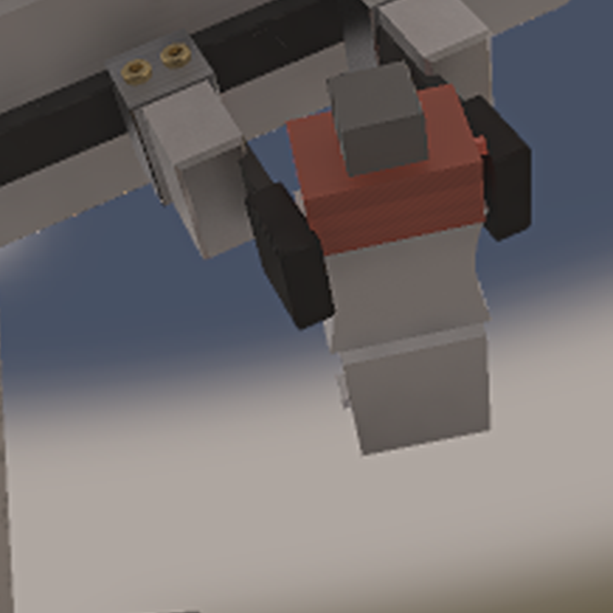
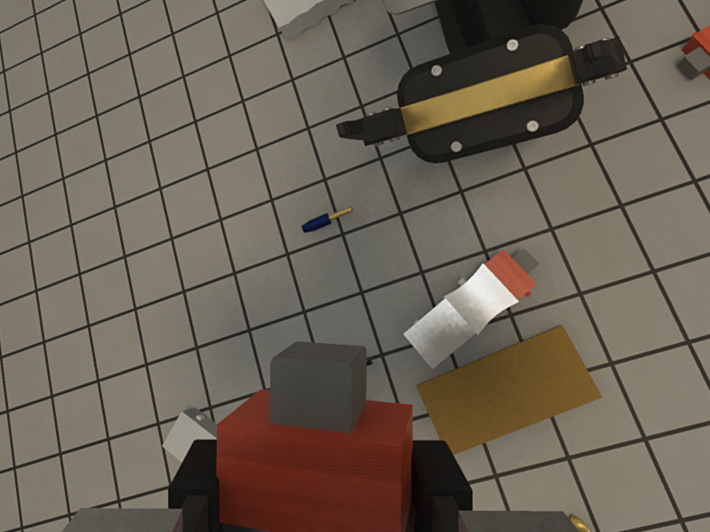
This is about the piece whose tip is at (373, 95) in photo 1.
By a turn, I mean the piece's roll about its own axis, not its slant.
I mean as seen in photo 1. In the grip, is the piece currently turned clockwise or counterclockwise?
Clockwise
